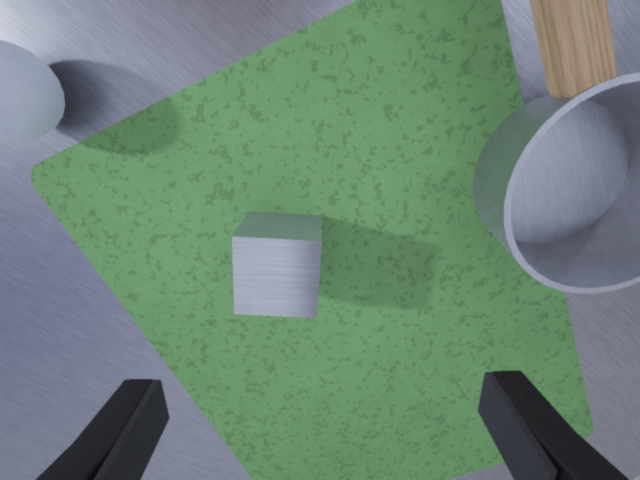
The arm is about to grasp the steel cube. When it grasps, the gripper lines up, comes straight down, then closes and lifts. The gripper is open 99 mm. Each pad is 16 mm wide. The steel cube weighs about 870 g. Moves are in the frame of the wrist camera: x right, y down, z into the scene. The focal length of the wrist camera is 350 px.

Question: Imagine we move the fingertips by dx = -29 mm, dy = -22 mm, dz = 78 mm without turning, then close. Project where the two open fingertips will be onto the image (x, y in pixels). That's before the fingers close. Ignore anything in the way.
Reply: (175, 292) and (359, 288)

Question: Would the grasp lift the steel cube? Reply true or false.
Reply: false

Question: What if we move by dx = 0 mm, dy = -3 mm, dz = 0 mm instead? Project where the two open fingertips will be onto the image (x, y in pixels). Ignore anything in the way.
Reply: (166, 390) and (480, 383)

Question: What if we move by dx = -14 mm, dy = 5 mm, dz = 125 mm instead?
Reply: (227, 321) and (374, 318)

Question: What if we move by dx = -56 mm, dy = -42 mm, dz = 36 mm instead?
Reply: (70, 257) and (307, 252)

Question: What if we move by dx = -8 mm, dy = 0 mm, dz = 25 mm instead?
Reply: (173, 369) and (430, 363)

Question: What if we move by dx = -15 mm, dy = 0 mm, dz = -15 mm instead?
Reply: (88, 422) and (451, 414)

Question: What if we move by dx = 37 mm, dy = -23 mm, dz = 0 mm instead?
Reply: (284, 326) and (598, 319)
